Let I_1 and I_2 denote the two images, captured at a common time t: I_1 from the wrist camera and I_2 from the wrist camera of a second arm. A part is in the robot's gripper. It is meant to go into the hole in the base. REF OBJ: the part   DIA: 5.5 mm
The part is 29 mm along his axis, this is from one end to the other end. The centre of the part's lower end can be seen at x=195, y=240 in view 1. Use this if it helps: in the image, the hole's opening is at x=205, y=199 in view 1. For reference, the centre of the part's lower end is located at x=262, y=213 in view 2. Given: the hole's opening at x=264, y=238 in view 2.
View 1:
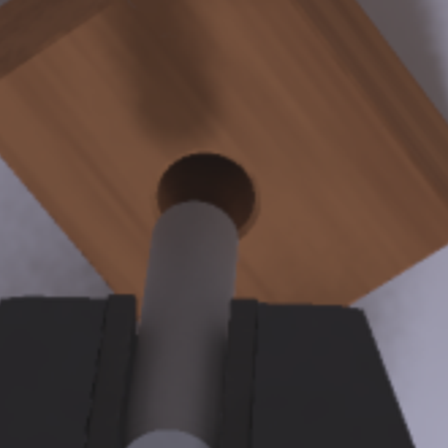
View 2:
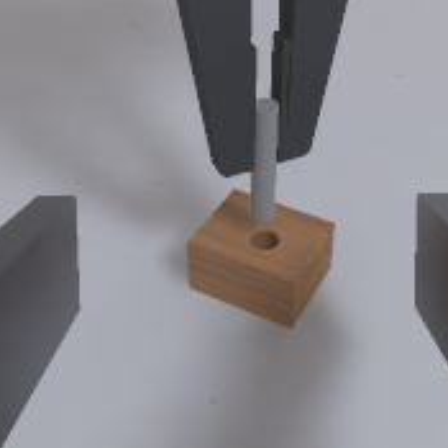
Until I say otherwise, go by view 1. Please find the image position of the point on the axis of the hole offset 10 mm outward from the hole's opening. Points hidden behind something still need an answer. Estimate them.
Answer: x=199, y=268
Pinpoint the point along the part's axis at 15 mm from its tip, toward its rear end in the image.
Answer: x=182, y=354
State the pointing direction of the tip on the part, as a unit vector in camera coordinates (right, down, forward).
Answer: [0.01, -0.50, 0.87]
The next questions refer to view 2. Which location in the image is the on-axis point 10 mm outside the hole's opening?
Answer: x=265, y=204
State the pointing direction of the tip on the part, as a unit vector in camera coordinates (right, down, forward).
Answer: [-0.02, 0.81, 0.59]
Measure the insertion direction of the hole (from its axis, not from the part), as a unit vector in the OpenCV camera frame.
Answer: [-0.03, 0.81, 0.59]
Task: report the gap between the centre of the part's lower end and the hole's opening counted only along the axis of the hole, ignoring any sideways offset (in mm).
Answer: 7.2
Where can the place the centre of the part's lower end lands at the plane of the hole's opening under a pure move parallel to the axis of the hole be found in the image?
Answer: x=261, y=237
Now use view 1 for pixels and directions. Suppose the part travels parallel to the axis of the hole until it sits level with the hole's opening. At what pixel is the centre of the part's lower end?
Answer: x=199, y=191
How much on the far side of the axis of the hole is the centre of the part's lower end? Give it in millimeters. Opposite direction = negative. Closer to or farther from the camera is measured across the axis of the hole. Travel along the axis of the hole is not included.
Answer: -0.6
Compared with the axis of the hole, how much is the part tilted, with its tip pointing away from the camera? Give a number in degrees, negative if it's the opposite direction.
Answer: -0.1
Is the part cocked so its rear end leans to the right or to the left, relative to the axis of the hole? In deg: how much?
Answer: 0.3° left
